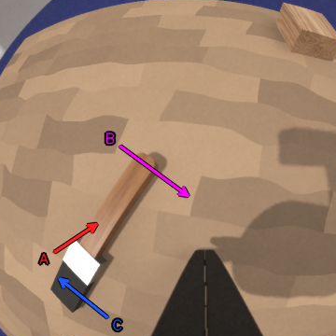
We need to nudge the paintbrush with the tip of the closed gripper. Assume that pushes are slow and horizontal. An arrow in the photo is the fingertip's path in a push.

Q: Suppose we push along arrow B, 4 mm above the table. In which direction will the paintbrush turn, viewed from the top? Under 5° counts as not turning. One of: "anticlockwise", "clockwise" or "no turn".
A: clockwise
